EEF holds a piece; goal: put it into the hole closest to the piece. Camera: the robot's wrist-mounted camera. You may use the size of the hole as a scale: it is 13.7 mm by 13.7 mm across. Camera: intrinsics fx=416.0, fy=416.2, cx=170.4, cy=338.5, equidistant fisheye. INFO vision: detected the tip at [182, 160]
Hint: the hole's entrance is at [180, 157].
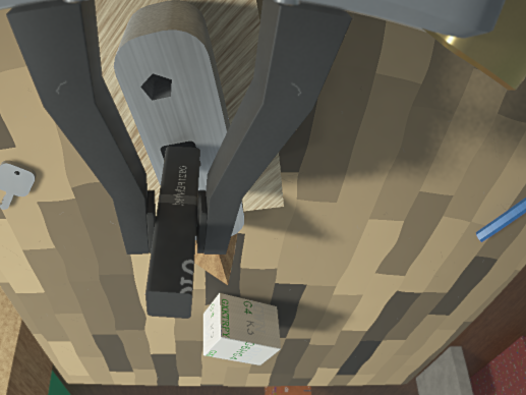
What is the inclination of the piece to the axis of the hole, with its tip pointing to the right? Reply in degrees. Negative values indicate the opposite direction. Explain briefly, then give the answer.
Tip at [182, 160]
50 mm back along its center line: [173, 259]
If it were straight, that would be at [179, 260]
The difference has a component of 6.6 px to the left
At about 3.27 px/mm, that's 6.6 / 3.27 = 2.0 mm
Its tail end leans asin(2.0 / 50) = 2° that way, so its tip points to the right
Final answer: 2
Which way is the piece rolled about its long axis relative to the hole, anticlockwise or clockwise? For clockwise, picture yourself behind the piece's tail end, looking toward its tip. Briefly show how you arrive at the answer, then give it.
Across its tip, its midline runs from [165, 159] to [199, 161]
Matched to the hole, that would run from [166, 163] to [199, 157]
So it's rolled about 15° clockwise
Final answer: Clockwise
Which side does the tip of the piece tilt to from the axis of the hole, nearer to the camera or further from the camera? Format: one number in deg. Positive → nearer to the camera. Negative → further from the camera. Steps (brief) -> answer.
If it were straight, the piece would be seen about 38° from end-on
It's seen about 37° from end-on
Its tail end leans 38 - 37 = 1° nearer to the camera, so its tip points further from the camera
Final answer: -1
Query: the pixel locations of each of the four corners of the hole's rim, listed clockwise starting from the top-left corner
[158, 146], [194, 140], [202, 167], [168, 172]
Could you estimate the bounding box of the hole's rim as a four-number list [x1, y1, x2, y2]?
[158, 140, 202, 172]
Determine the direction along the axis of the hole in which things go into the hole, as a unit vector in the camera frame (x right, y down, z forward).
[0.04, -0.89, 0.46]
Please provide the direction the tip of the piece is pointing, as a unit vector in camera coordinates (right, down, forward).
[0.08, -0.88, 0.47]
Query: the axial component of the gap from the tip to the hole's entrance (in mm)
1.9 mm
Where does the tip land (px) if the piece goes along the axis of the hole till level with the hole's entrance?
[182, 157]
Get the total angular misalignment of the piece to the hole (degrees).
2°
